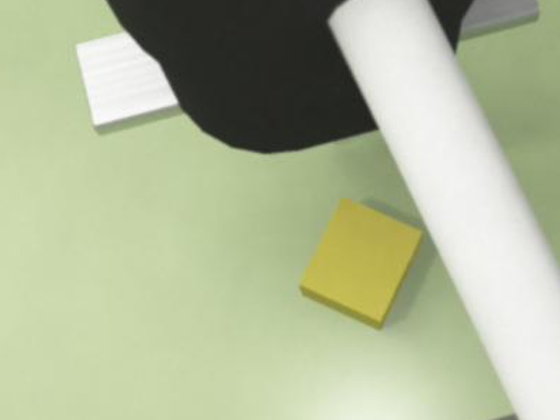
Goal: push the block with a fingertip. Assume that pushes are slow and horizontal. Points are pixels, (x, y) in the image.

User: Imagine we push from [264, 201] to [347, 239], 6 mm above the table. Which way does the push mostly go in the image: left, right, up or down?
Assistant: right

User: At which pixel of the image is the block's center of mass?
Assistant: [361, 264]

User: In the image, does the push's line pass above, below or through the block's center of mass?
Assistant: Above it

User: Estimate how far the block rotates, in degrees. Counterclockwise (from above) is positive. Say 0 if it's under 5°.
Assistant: -25
